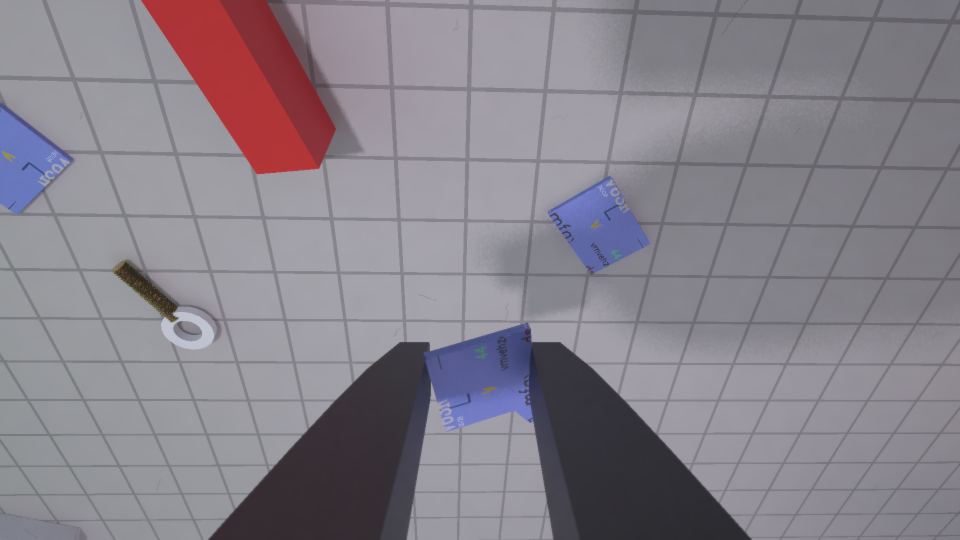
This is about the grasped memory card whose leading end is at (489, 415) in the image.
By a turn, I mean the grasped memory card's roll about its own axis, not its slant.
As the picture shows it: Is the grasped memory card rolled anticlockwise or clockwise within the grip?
anticlockwise
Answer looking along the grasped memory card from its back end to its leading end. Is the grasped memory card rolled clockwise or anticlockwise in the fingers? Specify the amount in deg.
16 deg anticlockwise
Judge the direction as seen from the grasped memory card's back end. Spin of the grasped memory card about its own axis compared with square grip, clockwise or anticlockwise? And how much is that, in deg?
16 deg anticlockwise
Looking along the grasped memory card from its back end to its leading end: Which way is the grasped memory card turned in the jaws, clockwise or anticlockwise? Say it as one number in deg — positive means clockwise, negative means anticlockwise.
-16
